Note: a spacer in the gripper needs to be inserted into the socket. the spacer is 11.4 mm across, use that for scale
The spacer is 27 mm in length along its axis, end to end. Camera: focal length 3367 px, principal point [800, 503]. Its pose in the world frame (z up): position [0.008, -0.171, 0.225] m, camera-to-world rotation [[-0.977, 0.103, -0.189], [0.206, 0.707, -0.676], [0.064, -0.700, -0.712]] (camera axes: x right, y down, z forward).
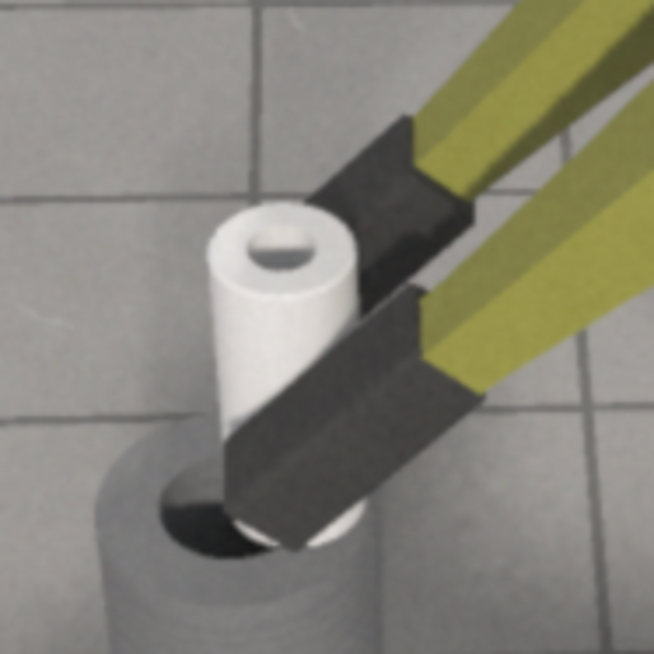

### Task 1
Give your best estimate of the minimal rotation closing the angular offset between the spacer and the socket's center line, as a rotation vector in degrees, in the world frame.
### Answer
[0, 0, 0]
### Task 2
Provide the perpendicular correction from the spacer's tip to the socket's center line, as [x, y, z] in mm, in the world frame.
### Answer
[5.2, 0.1, 0.0]
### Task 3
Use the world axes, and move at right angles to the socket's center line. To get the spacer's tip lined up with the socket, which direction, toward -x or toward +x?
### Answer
+x
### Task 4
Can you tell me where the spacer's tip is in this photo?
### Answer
[296, 497]
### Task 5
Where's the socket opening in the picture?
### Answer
[233, 505]
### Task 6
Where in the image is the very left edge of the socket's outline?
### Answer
[158, 511]
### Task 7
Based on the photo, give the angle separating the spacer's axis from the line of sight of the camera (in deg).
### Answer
45°
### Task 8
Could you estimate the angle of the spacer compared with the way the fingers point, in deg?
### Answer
43°
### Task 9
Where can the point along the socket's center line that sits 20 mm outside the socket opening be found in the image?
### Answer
[219, 327]
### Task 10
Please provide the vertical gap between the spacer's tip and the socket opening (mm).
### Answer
0.1 mm
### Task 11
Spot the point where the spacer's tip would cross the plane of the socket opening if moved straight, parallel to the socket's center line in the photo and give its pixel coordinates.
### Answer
[296, 499]
